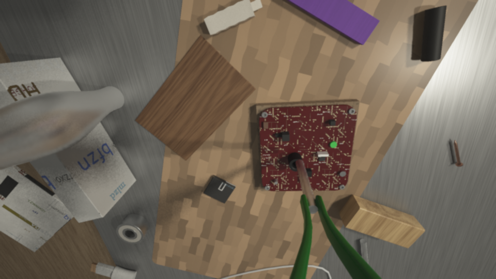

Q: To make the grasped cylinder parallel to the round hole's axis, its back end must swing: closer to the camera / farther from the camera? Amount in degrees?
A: 0.0°
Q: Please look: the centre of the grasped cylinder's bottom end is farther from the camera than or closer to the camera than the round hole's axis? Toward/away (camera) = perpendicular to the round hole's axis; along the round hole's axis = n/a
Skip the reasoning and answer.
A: closer
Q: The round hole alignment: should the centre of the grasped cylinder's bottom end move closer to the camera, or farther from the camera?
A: farther
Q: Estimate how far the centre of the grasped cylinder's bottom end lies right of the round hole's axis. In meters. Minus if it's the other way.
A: 0.0032
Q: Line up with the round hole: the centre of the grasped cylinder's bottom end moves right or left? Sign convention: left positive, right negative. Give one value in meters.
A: 0.0032
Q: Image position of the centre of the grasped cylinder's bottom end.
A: (299, 162)
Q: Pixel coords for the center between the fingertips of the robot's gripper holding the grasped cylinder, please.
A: (310, 197)
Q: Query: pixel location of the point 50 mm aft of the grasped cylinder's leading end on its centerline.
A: (310, 201)
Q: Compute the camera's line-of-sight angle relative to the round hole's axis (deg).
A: 31.9°
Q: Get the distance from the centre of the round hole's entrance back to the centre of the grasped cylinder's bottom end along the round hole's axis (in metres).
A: 0.0110 m
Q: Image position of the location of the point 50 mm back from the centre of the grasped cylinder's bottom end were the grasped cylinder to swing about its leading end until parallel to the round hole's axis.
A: (310, 201)
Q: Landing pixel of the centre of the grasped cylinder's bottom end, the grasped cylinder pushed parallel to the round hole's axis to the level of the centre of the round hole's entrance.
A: (297, 156)
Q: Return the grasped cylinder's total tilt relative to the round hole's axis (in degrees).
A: 0.0°
